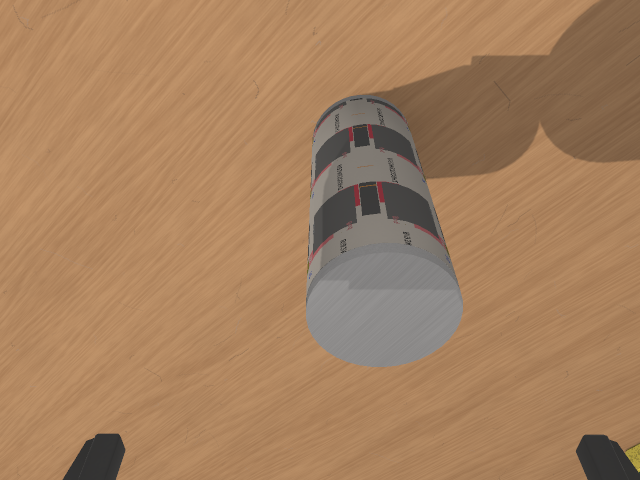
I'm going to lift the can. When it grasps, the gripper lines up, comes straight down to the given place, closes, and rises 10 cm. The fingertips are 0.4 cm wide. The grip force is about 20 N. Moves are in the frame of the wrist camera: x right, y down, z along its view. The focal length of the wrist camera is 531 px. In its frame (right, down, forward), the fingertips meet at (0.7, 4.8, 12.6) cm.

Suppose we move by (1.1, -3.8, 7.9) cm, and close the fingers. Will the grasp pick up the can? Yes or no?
Yes

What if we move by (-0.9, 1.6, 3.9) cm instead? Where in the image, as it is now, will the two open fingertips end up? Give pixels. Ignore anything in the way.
(140, 445) and (488, 446)
